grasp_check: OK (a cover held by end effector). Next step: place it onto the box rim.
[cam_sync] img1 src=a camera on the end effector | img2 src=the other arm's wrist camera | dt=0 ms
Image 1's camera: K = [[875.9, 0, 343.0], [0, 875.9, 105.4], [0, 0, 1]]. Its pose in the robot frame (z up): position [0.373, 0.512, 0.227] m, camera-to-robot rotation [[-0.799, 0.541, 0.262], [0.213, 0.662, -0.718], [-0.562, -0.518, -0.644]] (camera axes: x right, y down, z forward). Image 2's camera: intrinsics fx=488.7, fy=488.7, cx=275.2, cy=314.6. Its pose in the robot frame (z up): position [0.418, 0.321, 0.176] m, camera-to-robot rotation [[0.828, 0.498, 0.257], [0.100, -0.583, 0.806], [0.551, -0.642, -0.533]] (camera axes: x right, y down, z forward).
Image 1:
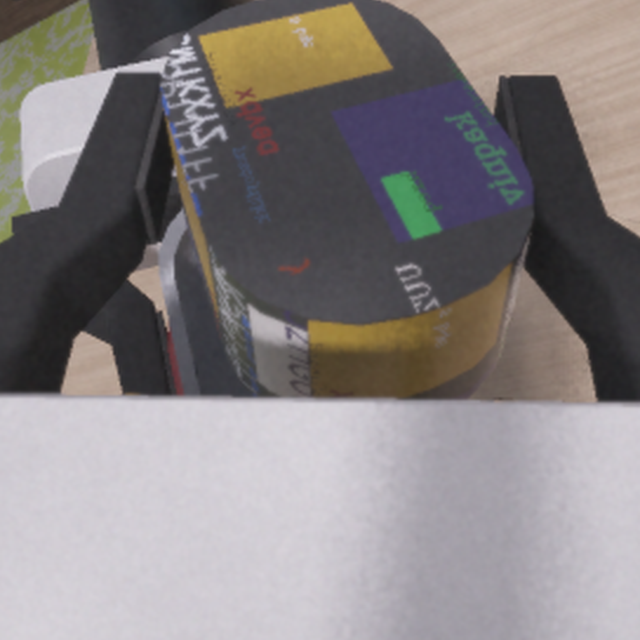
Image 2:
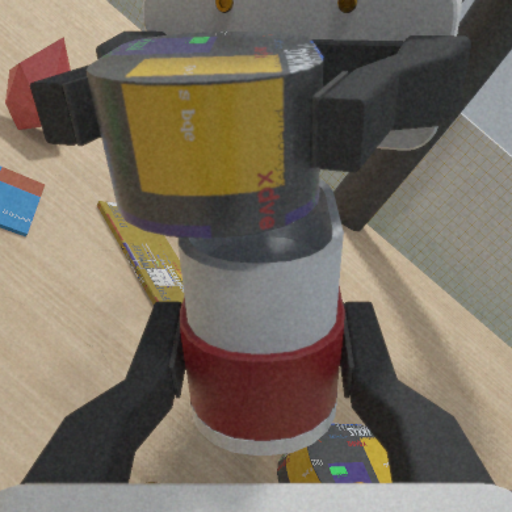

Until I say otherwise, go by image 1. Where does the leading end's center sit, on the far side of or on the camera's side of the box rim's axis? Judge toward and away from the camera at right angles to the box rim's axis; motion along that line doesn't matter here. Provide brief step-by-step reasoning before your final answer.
Image 1: leading end at (336, 244), box rim at (288, 304)
Image 2: leading end at (223, 176), box rim at (262, 210)
Let g be the gap along the axis, d the offset away from image 1's camera, and s the offset to the right in image 1
s ≈ 8.1 mm
In image 1 it looks 7.9 mm out along the axis: 0.57 g + 0.82 d - 0.04 s = 7.9
In image 2 it looks 7.9 mm out along the axis: 0.91 g - 0.39 d + 0.1 s = 7.9
Solving: g = 9.3 mm, d = 3.6 mm
Final answer: far side
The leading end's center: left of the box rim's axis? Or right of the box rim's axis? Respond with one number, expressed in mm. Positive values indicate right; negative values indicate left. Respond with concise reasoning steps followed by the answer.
Leading end at (336, 244), box rim at (288, 304)
Gap along the axis ≈ 9.3 mm
Pushed straight on, it lands at (338, 280)
Its miss has a component of 51.0 px right
Scale that way ≈ 6.27 px/mm
Offset = 51.0 / 6.27 = 8.1 mm
Final answer: 8.1
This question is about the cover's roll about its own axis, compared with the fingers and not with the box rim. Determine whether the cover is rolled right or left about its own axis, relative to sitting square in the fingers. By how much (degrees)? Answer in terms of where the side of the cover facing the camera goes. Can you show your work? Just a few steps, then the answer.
Across its leading end, its midline runs from (203, 283) to (458, 209)
Square in the fingers, that would run from (201, 243) to (471, 246)
So it's rolled about 21° right
Final answer: 21° right
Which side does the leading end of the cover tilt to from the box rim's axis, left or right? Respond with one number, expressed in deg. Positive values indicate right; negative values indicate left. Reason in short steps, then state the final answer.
Leading end at (336, 244)
20 mm back along its center line: (334, 153)
If it were straight, that would be at (331, 155)
The difference has a component of 3.2 px right
At about 7.21 px/mm, that's 3.2 / 7.21 = 0.4 mm
Its tail end leans asin(0.4 / 20) = 1° that way, so its leading end points left
Final answer: -1
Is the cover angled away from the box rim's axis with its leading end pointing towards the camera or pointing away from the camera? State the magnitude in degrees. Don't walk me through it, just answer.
0°
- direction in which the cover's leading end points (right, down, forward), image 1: [0.00, 0.74, 0.67]
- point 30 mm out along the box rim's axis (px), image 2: (259, 75)
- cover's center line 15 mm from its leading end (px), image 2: (217, 106)
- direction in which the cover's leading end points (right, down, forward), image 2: [0.02, 0.81, 0.59]
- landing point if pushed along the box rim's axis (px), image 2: (225, 213)
